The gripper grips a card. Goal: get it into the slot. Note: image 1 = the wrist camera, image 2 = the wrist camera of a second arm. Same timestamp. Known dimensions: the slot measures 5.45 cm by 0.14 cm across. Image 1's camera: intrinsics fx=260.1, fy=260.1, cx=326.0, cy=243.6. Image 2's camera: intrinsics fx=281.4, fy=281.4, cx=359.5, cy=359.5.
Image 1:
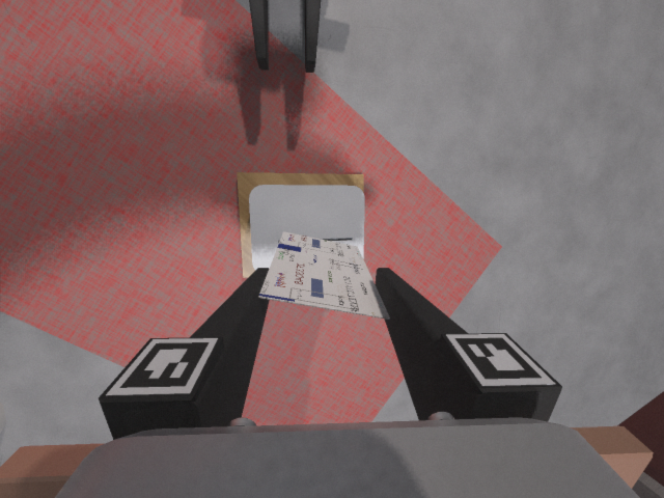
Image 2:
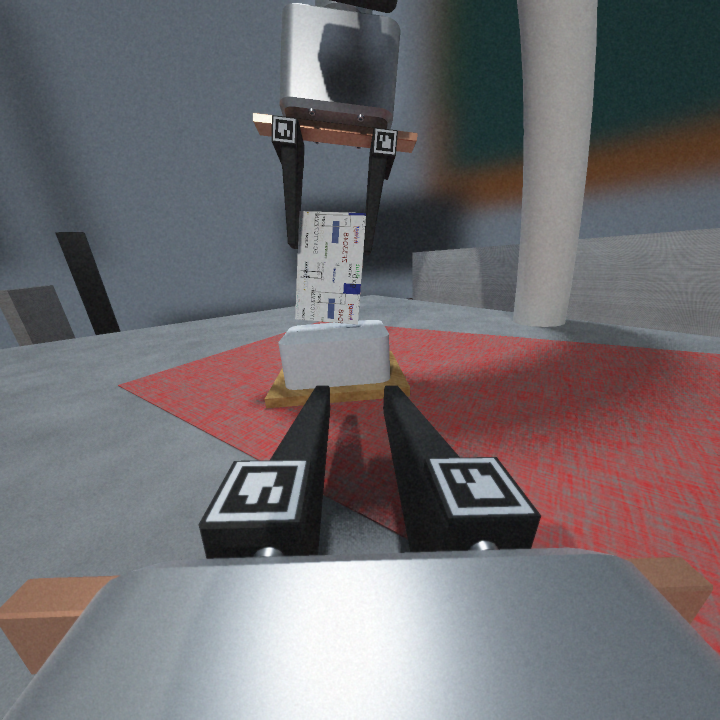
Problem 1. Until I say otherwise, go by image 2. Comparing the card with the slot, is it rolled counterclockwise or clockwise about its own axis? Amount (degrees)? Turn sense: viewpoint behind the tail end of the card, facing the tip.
Clockwise, 12°
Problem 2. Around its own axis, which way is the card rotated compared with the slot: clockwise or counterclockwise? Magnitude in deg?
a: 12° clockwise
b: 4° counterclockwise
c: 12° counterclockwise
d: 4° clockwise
a
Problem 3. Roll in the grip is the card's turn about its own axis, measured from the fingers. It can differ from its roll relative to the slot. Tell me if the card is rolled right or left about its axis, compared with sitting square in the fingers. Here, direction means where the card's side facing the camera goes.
Left
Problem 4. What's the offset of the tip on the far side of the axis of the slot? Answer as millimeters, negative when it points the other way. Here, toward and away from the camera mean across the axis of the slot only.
-1.5
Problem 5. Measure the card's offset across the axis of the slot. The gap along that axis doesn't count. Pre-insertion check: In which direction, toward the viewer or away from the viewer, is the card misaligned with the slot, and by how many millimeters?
Toward the viewer, 1.5 mm
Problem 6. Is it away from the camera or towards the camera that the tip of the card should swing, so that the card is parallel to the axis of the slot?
Away
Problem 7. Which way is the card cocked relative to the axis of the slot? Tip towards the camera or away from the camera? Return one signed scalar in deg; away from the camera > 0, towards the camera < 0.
-9
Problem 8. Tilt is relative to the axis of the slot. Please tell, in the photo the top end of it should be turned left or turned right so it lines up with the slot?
left
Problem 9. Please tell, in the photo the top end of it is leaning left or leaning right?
right
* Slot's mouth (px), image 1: [316, 240]
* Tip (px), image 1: [320, 239]
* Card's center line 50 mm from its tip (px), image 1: [323, 269]
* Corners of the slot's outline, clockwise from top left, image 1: [279, 240], [350, 238], [350, 240], [279, 242]
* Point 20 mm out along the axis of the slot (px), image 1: [321, 245]
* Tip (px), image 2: [326, 322]
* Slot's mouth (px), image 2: [329, 328]
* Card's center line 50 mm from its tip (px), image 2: [329, 259]
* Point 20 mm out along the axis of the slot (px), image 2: [327, 305]
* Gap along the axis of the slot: 6.5 mm
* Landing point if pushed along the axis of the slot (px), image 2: [326, 329]
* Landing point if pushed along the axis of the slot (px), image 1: [319, 238]
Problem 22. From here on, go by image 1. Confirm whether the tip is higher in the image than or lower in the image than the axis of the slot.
Higher
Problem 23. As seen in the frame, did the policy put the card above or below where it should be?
Above
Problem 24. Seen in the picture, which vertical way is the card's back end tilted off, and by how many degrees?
Down, 10°
